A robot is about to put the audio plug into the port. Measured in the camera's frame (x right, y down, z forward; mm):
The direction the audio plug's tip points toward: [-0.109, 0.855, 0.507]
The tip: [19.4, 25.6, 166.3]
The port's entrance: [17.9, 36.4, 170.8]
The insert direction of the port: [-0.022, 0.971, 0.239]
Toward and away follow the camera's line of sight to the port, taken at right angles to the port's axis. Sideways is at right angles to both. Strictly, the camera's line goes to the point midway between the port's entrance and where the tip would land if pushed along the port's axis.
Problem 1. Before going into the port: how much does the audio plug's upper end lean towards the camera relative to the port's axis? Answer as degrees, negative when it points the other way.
16

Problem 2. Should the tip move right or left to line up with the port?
left

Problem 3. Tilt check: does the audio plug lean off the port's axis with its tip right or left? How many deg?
7 deg left

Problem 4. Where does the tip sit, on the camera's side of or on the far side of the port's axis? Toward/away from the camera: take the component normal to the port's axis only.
camera's side
